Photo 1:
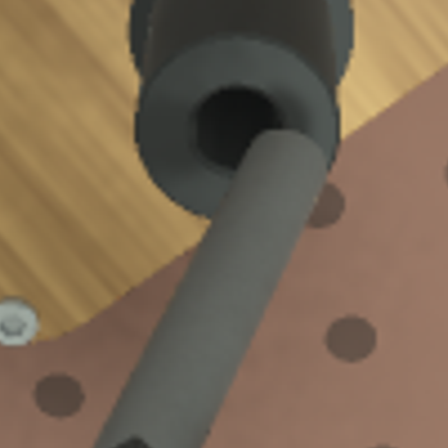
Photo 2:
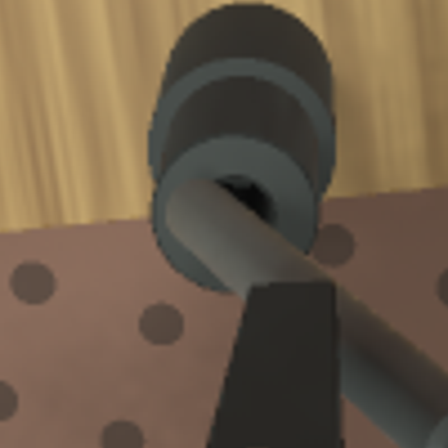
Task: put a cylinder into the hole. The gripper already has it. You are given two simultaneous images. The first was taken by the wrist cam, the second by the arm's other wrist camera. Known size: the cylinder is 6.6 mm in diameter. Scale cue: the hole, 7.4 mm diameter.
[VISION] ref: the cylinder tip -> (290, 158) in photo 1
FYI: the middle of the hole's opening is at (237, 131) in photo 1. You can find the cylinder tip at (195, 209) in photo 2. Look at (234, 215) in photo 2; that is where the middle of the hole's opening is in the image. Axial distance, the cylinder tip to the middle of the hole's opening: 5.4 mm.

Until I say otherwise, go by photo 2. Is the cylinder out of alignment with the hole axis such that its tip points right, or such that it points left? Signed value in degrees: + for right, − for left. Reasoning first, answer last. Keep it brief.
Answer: Tip at (195, 209)
50 mm back along its center line: (387, 378)
If it were straight, that would be at (162, 404)
The difference has a component of 220.0 px right
At about 13.05 px/mm, that's 220.0 / 13.05 = 16.9 mm
Its tail end leans asin(16.9 / 50) = 20° that way, so its tip points left
=> -20
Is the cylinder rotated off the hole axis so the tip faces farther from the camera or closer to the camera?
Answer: farther
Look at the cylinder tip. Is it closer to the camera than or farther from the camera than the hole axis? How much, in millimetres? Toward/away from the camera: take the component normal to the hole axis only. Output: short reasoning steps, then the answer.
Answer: Photo 2: tip at (195, 209), hole at (234, 215)
Photo 1: tip at (290, 158), hole at (237, 131)
Let g be the gap along the axis, d the offset away from photo 2's camera, and s the offset to the right in photo 2
s ≈ -4.0 mm
In photo 2 it looks -0.2 mm out along the axis: 0.3 g + 0.95 d + 0.03 s = -0.2
In photo 1 it looks 1.9 mm out along the axis: 0.39 g - 0.83 d + 0.4 s = 1.9
Solving: g = 5.3 mm, d = -1.7 mm
=> closer, 1.7 mm
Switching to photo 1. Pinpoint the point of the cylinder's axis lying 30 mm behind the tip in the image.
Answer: (171, 400)
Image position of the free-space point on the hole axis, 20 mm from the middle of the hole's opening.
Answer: (233, 236)
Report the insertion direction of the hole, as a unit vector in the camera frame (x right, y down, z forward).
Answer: [0.06, -0.35, 0.94]
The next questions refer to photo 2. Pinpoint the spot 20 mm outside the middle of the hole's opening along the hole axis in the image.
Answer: (228, 280)
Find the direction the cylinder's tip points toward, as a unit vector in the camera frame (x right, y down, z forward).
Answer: [-0.35, -0.34, 0.87]
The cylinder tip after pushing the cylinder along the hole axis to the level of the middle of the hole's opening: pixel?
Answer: (198, 193)
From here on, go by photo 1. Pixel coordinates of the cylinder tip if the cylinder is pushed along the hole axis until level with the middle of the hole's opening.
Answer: (290, 132)
